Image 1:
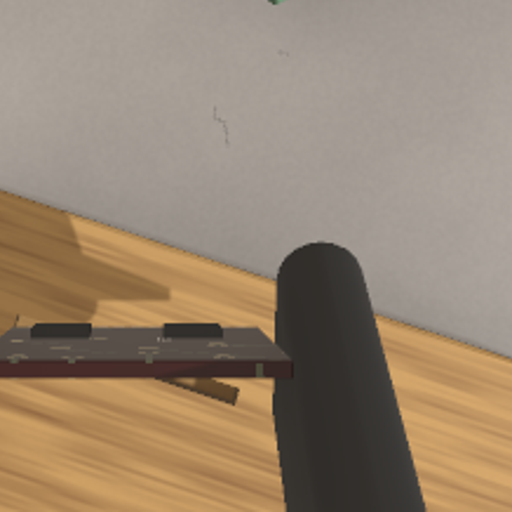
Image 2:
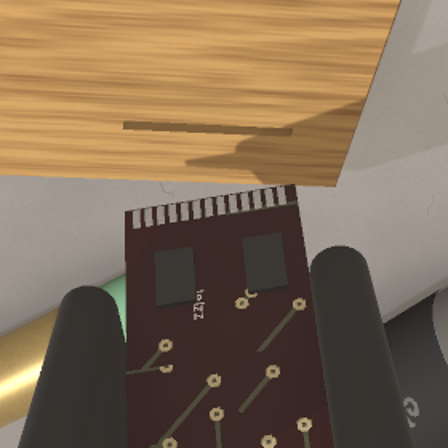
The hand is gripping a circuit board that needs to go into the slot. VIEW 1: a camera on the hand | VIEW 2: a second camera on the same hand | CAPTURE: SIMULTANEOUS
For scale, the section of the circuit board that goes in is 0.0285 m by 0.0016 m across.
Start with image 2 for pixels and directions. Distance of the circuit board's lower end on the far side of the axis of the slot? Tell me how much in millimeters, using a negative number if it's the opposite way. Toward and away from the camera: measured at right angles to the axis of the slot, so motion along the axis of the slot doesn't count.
4.1
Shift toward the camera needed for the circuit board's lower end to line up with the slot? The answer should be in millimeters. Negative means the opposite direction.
4.1
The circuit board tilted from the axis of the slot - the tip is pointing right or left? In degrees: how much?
0 degrees
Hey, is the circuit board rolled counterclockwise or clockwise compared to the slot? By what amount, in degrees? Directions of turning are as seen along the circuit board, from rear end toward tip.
counterclockwise, 18 degrees
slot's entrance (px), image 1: (125, 359)
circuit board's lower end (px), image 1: (135, 333)
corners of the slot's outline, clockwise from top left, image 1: (17, 313), (240, 388), (234, 406), (11, 331)
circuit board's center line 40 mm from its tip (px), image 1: (132, 364)
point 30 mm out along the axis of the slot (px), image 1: (122, 385)
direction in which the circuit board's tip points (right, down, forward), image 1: [0.00, 0.18, 0.98]
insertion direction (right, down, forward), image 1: [0.00, 0.18, 0.98]
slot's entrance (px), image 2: (208, 128)
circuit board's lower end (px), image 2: (210, 199)
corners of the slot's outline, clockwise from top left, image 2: (123, 120), (293, 128), (290, 137), (122, 129)
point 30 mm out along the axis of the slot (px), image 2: (221, 277)
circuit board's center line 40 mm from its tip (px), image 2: (229, 429)
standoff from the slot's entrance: 11.9 mm
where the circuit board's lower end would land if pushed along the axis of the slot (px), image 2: (205, 145)
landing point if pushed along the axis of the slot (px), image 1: (135, 326)
